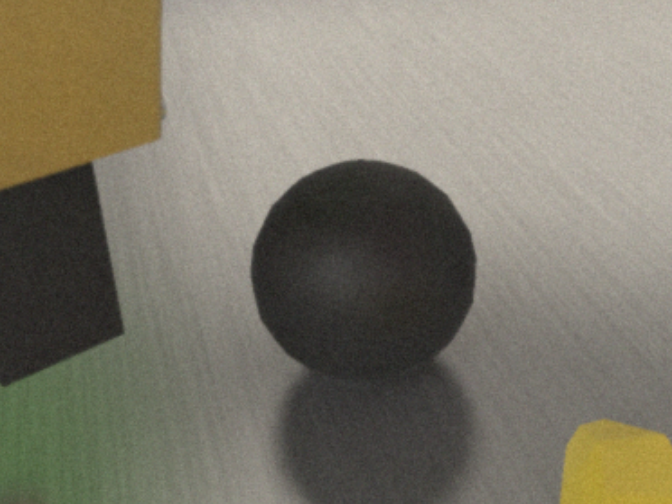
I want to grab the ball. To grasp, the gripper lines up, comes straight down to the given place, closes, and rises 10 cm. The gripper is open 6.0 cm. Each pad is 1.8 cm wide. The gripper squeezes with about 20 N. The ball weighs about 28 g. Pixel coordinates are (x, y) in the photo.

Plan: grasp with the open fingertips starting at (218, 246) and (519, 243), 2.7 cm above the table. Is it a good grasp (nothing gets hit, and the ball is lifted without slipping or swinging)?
Yes.
